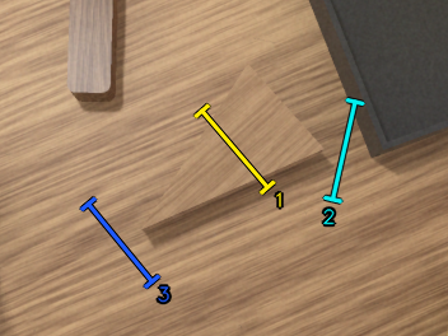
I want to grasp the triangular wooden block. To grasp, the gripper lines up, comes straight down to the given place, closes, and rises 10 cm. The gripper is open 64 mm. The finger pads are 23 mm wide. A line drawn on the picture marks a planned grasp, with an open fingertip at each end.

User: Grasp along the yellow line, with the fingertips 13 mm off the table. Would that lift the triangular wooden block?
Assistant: Yes
